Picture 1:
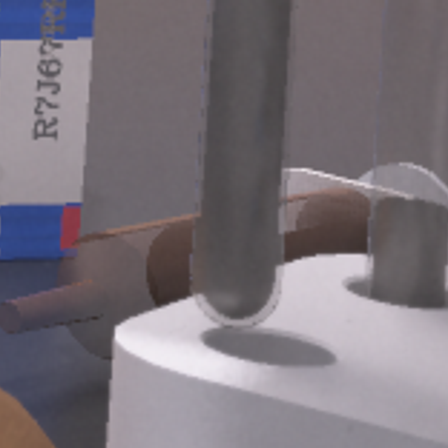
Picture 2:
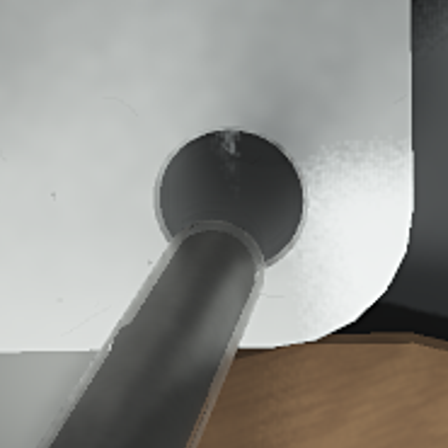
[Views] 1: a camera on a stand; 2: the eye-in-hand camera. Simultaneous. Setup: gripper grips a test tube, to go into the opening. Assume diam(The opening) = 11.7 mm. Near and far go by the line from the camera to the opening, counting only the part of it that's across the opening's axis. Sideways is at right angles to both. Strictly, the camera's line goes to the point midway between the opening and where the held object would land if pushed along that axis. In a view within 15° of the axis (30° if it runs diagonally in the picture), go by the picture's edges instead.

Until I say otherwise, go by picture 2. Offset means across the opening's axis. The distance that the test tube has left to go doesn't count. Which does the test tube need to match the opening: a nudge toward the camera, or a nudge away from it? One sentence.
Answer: It needs a nudge toward the camera.

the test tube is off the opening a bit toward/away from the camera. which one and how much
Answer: away, 4.1 mm

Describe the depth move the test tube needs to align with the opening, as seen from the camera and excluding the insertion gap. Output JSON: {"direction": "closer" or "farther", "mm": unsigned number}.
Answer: {"direction": "closer", "mm": 4.1}

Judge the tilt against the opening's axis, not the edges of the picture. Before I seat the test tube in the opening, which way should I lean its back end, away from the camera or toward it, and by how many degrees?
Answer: Toward the camera, by 4.5 degrees.

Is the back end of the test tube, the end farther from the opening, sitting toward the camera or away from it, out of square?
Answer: Away from it

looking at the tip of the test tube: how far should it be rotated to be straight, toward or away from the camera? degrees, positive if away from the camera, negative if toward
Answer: +4.5°

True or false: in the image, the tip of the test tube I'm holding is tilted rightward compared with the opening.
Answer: True
